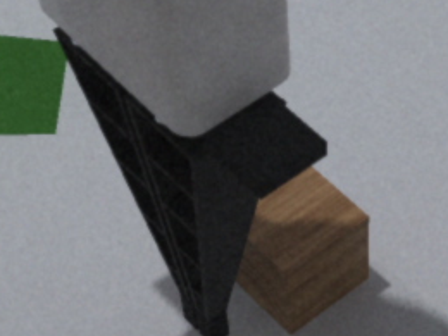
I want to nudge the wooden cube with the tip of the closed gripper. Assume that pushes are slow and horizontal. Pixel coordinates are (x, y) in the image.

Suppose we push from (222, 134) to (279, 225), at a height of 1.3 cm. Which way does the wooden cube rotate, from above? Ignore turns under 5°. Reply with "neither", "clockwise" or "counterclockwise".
neither
